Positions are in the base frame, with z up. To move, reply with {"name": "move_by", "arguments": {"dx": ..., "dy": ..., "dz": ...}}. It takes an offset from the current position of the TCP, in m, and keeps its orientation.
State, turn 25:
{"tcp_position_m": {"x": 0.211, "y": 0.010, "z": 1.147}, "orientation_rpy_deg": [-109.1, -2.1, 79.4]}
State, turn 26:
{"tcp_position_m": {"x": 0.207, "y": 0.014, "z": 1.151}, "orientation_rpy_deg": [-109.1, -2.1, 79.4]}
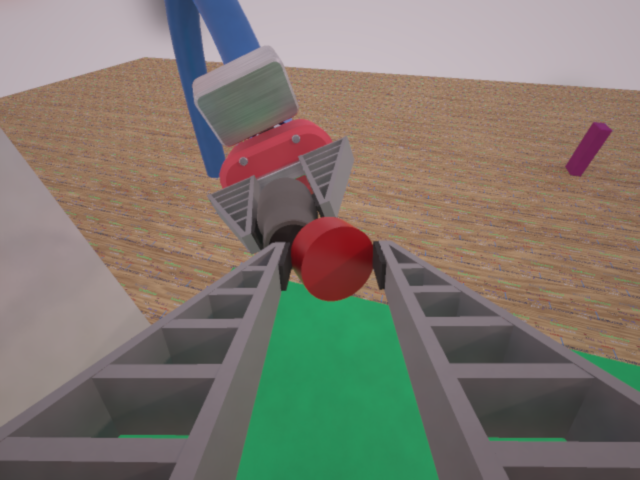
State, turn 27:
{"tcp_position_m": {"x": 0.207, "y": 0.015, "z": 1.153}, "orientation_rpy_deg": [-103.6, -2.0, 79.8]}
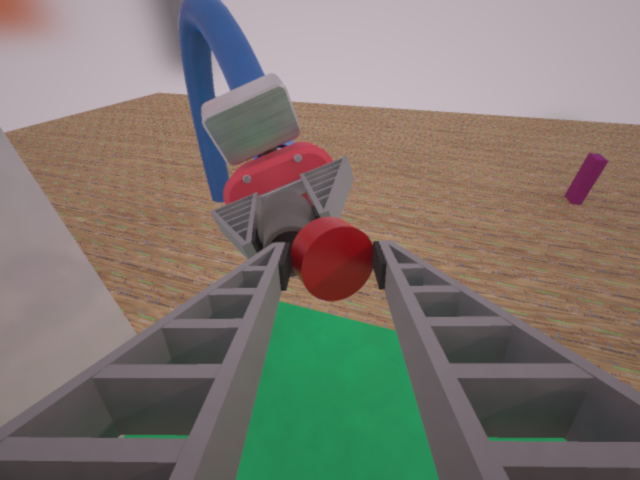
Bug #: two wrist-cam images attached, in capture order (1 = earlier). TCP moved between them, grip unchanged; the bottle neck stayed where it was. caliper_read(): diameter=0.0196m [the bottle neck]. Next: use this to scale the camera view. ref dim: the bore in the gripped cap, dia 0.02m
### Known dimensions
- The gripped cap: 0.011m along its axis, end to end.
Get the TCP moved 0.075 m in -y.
{"name": "move_by", "arguments": {"dx": 0.000, "dy": -0.075, "dz": 0.000}}
